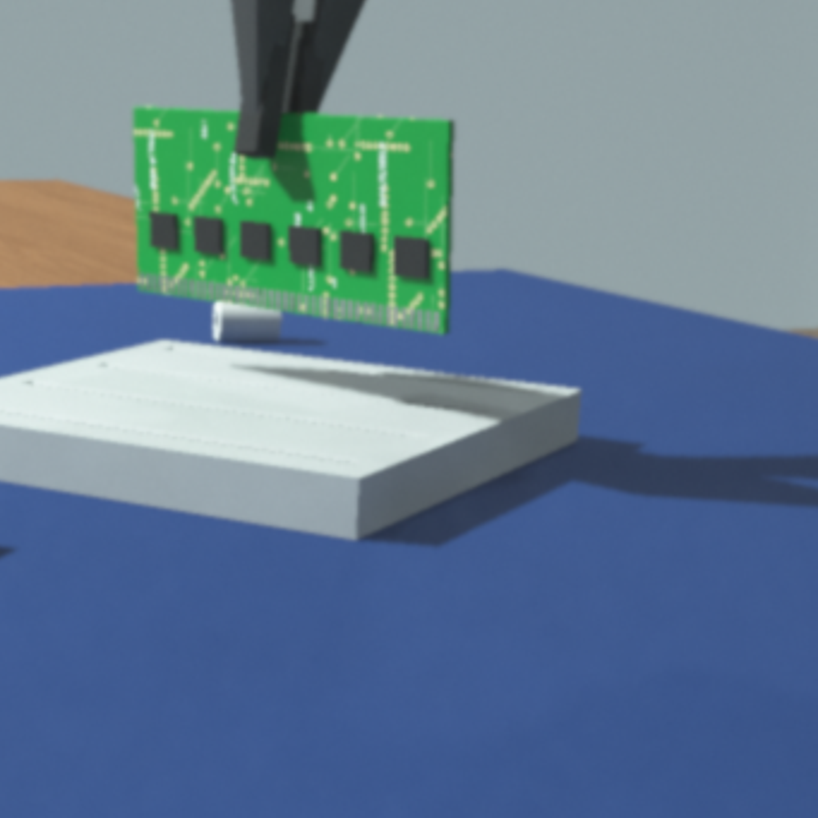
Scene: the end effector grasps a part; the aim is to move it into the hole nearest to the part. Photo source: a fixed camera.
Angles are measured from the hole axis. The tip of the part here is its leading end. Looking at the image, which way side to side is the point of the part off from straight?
Right

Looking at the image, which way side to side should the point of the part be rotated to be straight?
Left

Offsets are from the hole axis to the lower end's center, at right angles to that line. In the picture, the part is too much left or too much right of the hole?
Too much left

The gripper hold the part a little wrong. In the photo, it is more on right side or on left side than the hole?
Left side
